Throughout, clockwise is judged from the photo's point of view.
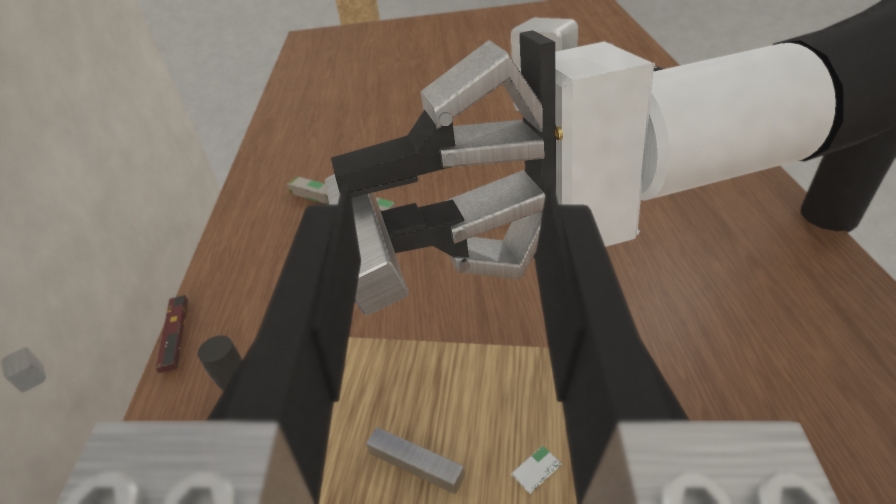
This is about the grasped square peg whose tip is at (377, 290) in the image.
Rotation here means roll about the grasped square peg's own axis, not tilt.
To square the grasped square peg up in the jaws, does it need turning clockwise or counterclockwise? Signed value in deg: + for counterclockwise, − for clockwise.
-14
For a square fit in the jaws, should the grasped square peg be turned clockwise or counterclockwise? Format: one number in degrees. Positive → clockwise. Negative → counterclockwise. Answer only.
14
